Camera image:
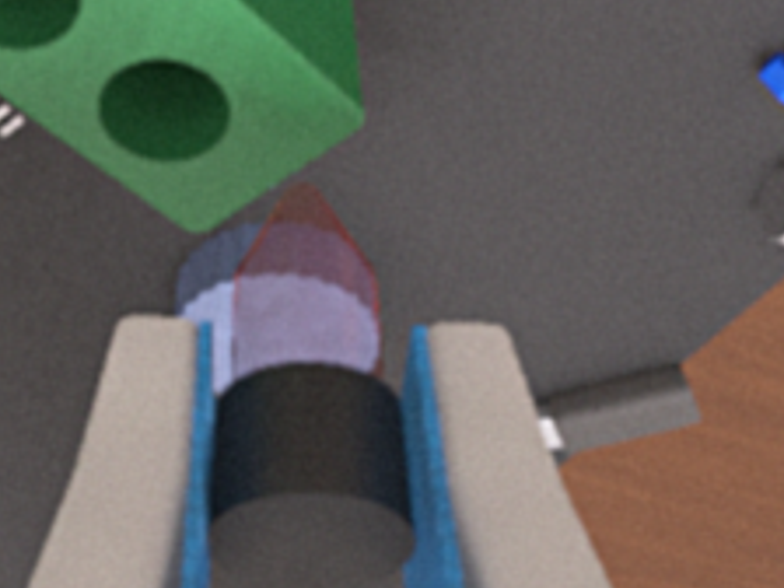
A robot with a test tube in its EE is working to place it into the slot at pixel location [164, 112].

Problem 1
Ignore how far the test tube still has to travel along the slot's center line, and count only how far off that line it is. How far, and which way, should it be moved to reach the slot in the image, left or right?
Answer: 18 mm left

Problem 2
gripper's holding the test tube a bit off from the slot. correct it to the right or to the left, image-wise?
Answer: to the left

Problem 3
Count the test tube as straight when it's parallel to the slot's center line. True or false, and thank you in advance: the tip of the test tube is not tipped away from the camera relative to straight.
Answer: True

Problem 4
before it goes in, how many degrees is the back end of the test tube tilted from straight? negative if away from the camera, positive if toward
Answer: -2°

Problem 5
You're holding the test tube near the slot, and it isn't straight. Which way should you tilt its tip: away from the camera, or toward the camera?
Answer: away

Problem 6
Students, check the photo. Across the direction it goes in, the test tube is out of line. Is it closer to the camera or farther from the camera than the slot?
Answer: Farther

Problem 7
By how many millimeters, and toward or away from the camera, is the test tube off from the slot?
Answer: 5 mm away from the camera.
